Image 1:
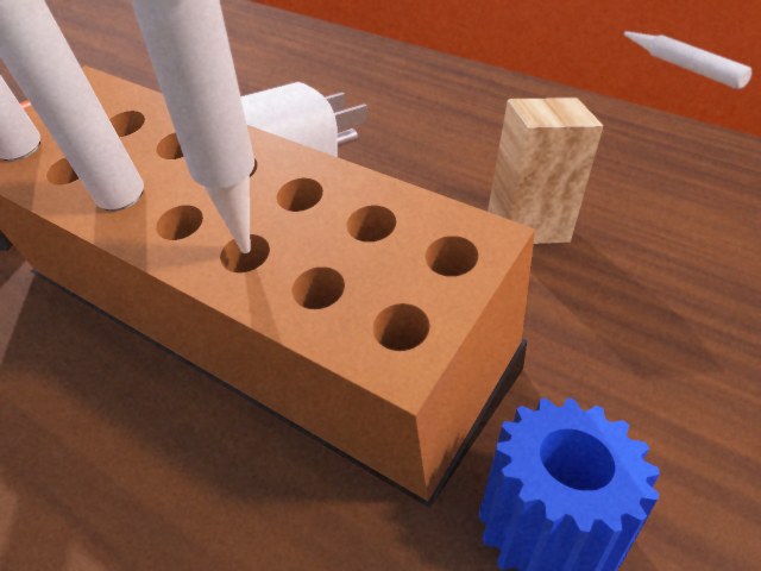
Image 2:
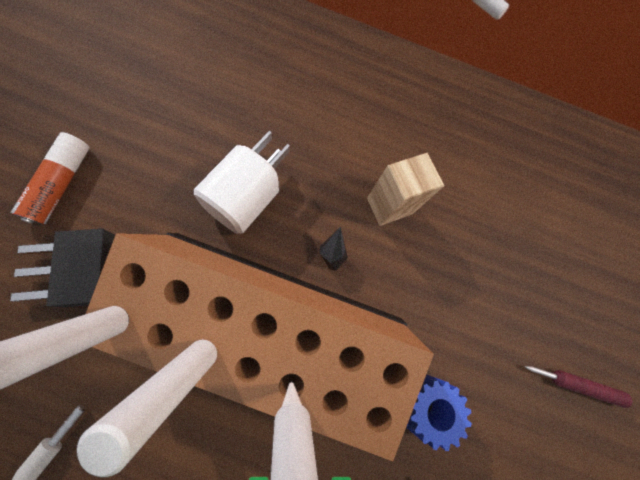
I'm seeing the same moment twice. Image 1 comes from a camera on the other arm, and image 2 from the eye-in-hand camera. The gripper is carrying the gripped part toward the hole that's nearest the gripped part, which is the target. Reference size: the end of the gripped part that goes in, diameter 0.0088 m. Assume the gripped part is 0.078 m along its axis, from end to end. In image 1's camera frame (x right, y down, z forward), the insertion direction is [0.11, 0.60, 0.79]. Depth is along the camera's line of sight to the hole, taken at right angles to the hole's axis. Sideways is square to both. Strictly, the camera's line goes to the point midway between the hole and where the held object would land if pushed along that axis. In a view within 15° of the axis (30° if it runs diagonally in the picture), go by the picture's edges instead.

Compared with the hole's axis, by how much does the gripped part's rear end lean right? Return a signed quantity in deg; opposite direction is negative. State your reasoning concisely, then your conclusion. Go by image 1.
Tip at [245, 249]
50 mm back along its center line: [180, 18]
If it were straight, that would be at [145, 13]
The difference has a component of 30.1 px right
At about 7.45 px/mm, that's 30.1 / 7.45 = 4.0 mm
Its rear end leans asin(4.0 / 50) = 5° that way, so its tip points left
So: 5

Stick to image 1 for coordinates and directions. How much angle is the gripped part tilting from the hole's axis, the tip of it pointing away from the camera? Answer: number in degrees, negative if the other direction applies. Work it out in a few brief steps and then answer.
Tip at [245, 249]
50 mm back along its center line: [180, 18]
If it were straight, that would be at [145, 13]
The difference has a component of 13.2 px closer to the camera
At about 3.64 px/mm, that's 13.2 / 3.64 = 3.6 mm
Its rear end leans asin(3.6 / 50) = 4° that way, so its tip points farther from the camera
So: 4

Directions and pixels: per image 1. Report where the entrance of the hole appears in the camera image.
[244, 253]

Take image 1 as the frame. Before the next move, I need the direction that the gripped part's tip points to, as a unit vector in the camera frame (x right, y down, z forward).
[0.00, 0.58, 0.81]

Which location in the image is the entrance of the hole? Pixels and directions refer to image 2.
[291, 386]

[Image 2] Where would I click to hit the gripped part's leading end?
[291, 384]

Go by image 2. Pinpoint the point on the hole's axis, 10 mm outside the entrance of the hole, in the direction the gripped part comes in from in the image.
[288, 399]

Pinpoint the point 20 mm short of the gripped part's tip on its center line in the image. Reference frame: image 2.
[292, 414]

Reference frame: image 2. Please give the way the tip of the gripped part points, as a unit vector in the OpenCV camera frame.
[-0.11, -0.01, 0.99]

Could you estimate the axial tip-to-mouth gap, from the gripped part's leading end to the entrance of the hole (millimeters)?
0.2

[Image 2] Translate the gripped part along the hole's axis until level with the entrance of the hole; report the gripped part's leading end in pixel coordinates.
[291, 384]

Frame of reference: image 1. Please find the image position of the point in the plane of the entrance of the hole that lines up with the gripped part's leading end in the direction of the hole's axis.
[246, 250]
